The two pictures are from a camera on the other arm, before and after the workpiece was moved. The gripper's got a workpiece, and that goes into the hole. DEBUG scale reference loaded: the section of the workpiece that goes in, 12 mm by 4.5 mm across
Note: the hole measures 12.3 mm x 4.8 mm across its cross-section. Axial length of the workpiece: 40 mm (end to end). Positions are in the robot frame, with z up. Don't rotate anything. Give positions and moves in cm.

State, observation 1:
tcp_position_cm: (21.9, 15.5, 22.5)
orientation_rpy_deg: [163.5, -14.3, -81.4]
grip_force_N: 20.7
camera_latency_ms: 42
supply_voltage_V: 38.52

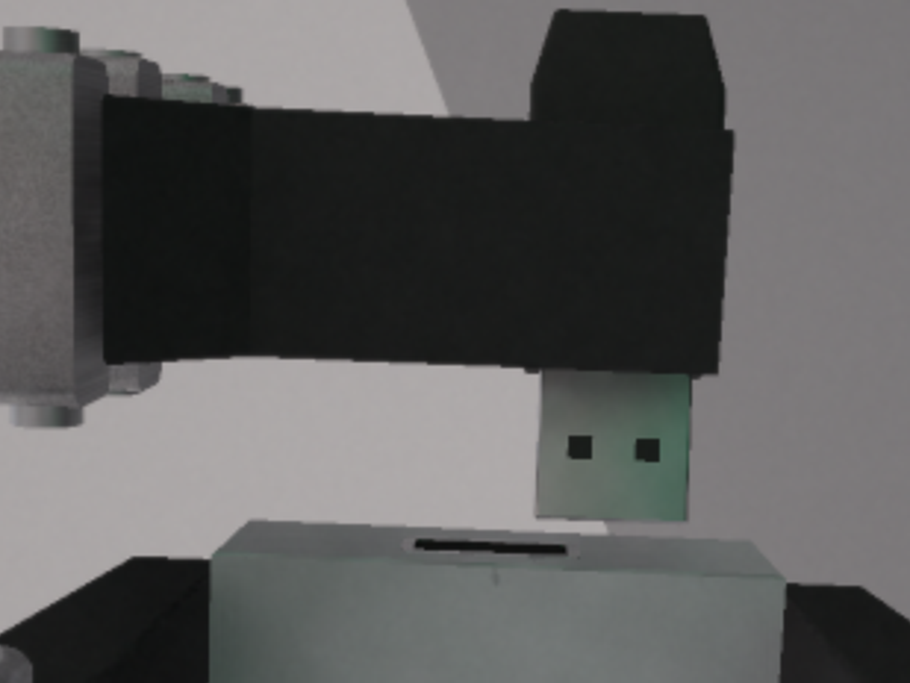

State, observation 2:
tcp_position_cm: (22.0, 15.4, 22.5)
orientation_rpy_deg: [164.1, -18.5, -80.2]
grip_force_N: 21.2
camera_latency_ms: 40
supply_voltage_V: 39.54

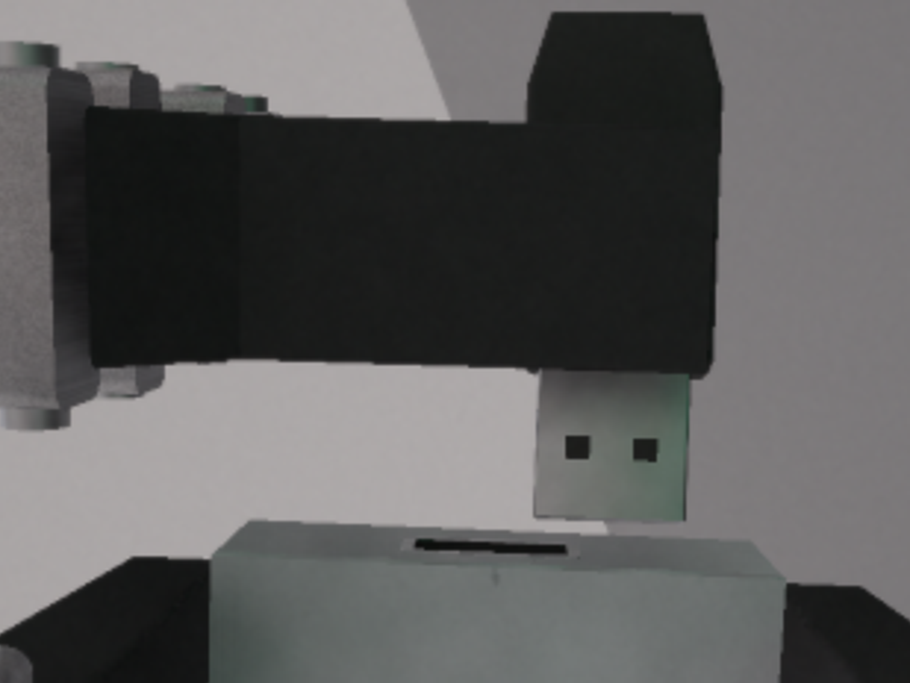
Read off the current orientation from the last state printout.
[164.1, -18.5, -80.2]
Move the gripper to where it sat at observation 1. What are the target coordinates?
(21.9, 15.5, 22.5)
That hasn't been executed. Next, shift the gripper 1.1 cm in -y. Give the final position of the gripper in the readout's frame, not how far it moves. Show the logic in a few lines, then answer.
Now at (22.0, 15.4, 22.5)
Move by (0.0, -1.1, 0.0)
x: 22.0 + 0.0 = 22.0
y: 15.4 - 1.1 = 14.3
z: 22.5 + 0.0 = 22.5
Answer: (22.0, 14.3, 22.5)
